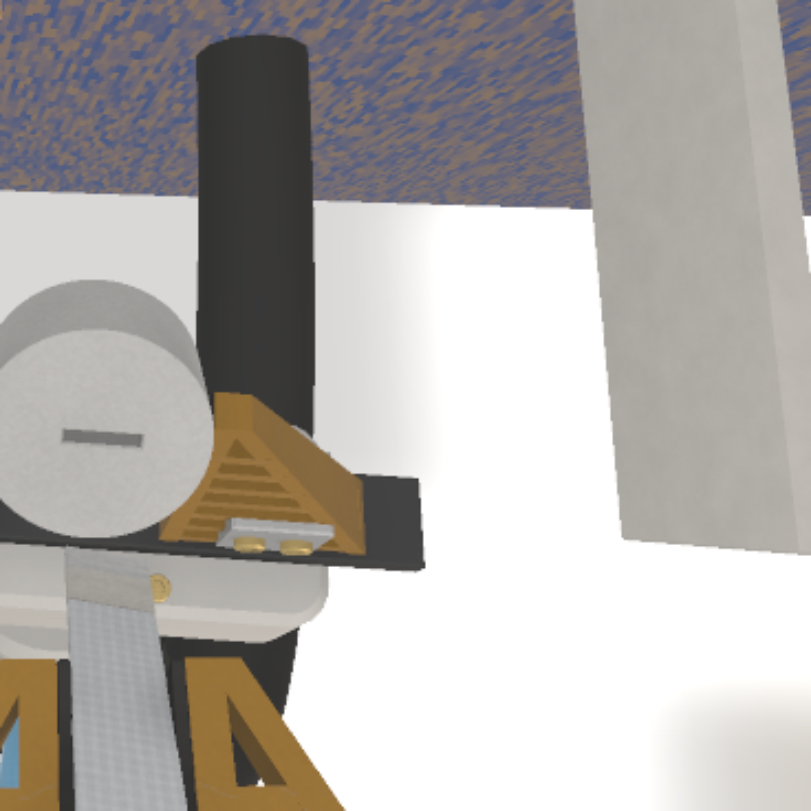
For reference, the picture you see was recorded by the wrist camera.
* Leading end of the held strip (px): (105,557)
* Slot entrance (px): (102,439)
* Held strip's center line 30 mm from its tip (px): (124,742)
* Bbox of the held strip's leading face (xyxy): [64, 545, 147, 568]
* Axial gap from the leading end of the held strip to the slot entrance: 19.7 mm
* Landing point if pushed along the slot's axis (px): (101,463)
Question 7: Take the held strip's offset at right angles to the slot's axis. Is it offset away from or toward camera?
Away
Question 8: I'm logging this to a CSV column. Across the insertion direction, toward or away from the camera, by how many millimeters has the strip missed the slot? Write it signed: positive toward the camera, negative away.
-3.6
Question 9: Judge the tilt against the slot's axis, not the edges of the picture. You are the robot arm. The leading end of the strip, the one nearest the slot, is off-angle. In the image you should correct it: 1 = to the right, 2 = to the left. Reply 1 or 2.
1
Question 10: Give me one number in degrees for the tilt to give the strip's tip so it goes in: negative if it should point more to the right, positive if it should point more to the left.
-2°
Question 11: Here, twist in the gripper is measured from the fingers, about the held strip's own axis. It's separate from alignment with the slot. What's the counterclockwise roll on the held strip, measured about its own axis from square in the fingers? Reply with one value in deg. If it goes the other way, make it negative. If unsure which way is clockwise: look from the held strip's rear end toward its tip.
-12
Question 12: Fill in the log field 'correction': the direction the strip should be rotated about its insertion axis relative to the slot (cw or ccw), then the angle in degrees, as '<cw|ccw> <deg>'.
ccw 8
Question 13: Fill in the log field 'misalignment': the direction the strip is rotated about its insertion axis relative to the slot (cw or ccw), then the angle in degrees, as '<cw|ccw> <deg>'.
cw 8
